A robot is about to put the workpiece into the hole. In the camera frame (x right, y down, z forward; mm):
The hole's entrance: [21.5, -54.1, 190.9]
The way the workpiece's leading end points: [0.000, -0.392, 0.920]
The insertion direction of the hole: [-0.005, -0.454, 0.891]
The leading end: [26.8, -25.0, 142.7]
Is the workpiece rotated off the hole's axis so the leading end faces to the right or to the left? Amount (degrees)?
0°
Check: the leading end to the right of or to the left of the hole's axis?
right
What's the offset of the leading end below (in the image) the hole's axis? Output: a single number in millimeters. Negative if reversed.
4.1
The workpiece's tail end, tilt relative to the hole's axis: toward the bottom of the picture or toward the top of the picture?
up
